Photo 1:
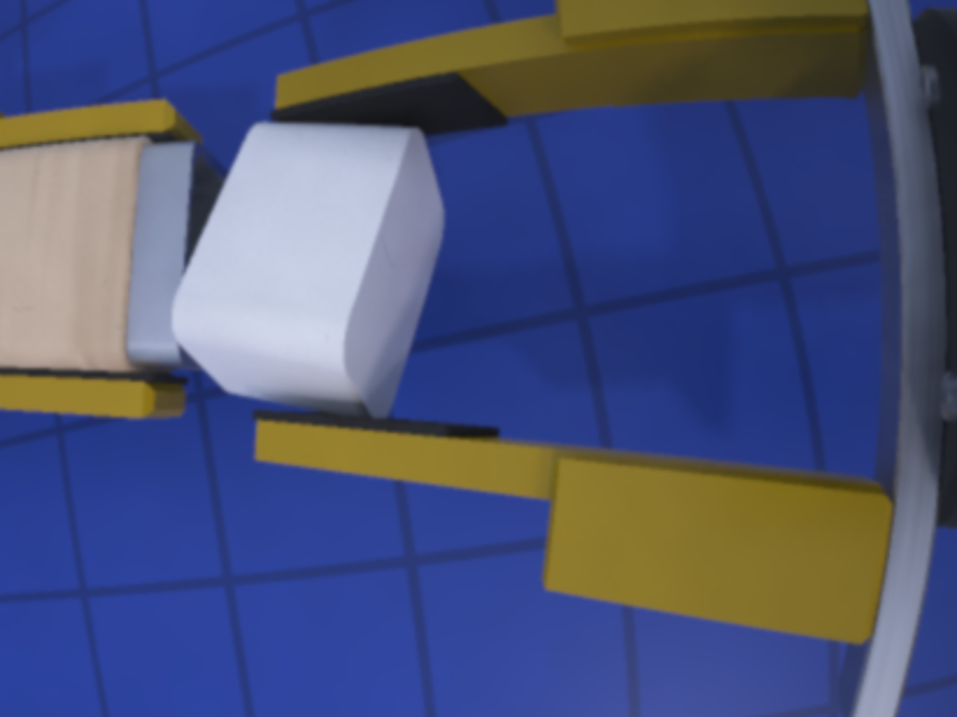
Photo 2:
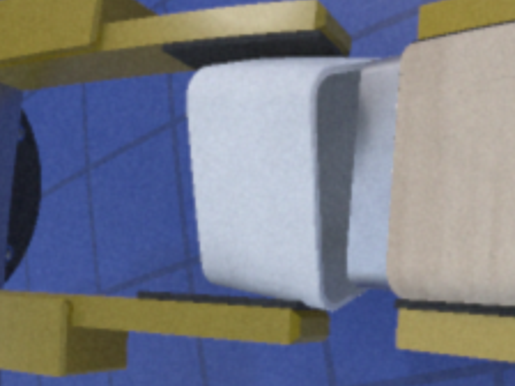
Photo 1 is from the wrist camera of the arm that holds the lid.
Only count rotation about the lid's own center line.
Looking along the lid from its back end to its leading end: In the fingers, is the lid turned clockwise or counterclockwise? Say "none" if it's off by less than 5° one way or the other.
Clockwise
